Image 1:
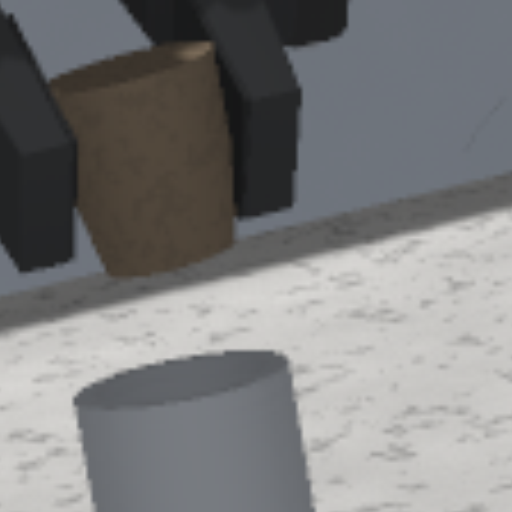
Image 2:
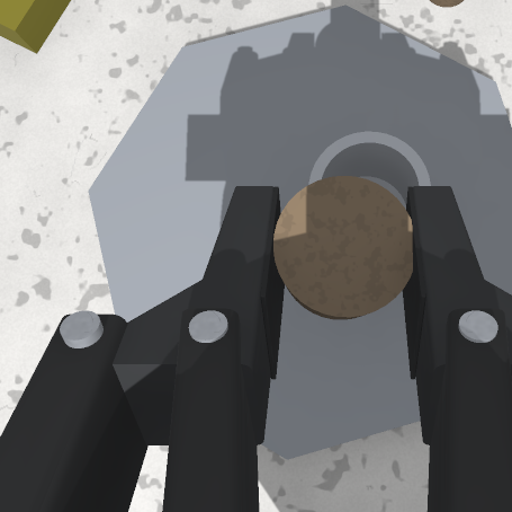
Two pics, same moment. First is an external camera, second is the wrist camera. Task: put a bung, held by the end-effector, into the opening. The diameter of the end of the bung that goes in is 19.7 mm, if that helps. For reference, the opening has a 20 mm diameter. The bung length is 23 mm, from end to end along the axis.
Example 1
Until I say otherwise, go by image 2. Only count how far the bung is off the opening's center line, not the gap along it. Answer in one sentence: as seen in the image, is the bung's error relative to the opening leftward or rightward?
Its error is leftward.
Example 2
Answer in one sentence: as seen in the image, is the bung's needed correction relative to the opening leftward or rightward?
Its needed correction is rightward.
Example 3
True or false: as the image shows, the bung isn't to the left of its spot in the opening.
False
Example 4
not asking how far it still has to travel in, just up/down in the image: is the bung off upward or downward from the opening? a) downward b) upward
a
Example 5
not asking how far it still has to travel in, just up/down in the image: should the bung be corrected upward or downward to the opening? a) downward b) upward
b
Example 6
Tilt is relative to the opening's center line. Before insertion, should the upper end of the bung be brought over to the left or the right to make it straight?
left
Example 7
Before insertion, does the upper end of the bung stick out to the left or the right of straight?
right
